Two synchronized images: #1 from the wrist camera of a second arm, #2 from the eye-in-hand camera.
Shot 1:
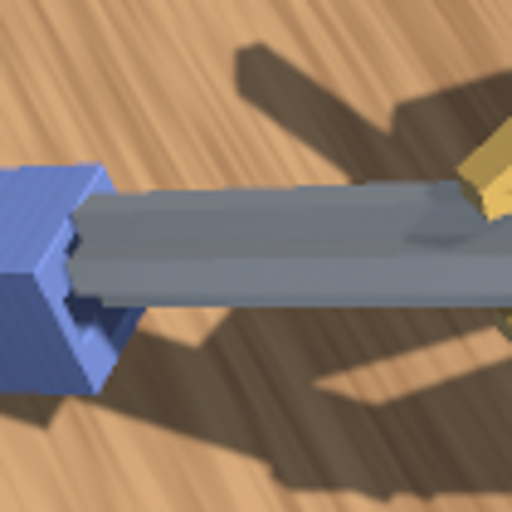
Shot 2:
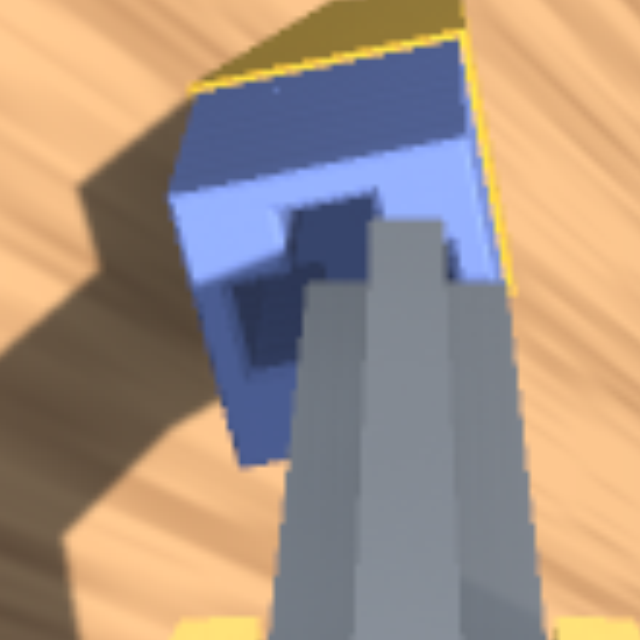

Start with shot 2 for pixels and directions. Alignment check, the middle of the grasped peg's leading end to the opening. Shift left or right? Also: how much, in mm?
4 mm left
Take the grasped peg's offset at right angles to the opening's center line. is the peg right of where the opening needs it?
yes
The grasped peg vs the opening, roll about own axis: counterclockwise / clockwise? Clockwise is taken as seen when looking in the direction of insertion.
Clockwise
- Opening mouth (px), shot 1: (101, 279)
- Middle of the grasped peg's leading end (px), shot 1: (93, 250)
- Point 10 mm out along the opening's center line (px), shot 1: (165, 278)
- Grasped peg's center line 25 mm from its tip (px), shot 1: (258, 248)
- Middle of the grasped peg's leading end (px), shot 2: (407, 312)
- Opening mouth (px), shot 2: (348, 311)
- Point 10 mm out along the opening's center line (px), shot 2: (344, 362)
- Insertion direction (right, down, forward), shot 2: [0.00, -0.51, 0.86]
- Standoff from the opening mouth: 0 mm
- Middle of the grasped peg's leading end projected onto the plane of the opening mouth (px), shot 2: (407, 311)
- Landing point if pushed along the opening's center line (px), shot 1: (92, 250)
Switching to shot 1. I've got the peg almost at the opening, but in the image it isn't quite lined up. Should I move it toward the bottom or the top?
bottom
